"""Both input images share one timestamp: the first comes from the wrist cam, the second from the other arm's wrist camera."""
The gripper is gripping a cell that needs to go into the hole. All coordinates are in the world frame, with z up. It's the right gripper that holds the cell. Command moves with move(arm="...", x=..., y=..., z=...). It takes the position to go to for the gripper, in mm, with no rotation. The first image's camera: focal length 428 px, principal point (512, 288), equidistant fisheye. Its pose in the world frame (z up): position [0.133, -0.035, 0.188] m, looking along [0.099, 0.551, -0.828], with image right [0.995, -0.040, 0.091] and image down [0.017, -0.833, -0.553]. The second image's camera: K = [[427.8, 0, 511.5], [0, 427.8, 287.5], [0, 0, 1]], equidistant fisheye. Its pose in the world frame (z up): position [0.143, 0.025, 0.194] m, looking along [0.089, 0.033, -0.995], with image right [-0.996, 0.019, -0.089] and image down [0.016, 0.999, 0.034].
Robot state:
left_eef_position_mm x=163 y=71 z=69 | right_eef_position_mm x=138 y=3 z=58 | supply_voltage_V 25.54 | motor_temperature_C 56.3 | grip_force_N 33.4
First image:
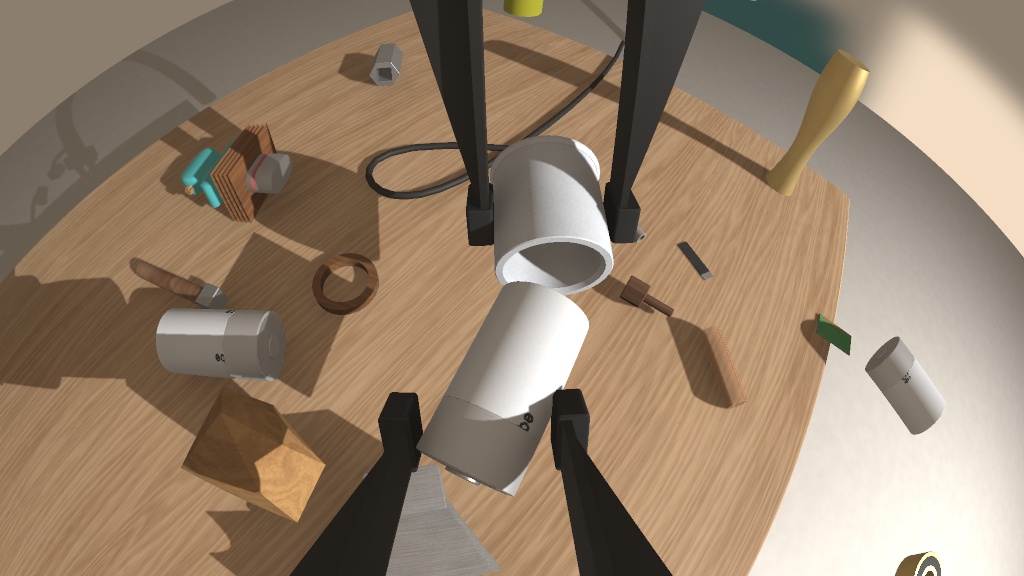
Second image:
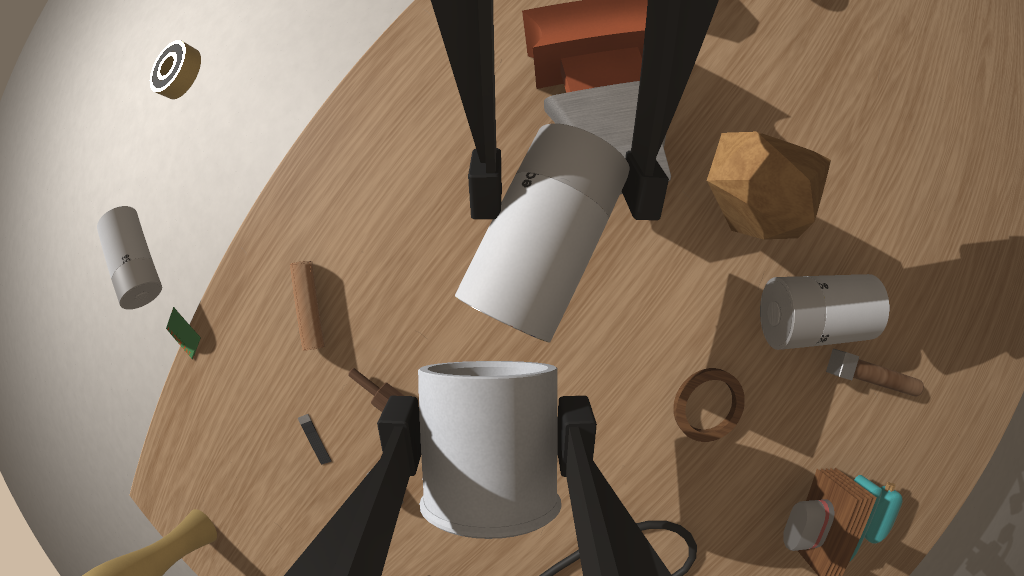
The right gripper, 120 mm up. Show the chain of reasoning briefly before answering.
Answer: Now at x=138 y=3 z=58
Move by x=0 y=0 z=120
x: 138 + 0 = 138
y: 3 + 0 = 3
z: 58 + 120 = 178
Answer: move(arm="right", x=138, y=3, z=178)
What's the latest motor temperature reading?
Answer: 56.3 C
